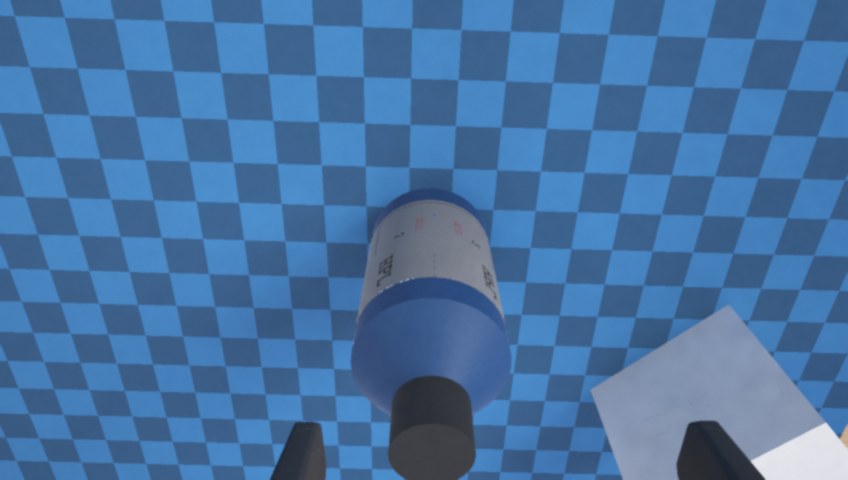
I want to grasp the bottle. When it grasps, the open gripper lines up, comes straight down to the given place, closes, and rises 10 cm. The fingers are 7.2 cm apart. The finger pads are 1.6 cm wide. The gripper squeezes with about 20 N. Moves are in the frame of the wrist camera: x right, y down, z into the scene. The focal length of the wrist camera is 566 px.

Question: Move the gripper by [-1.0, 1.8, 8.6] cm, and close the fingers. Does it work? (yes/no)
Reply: yes
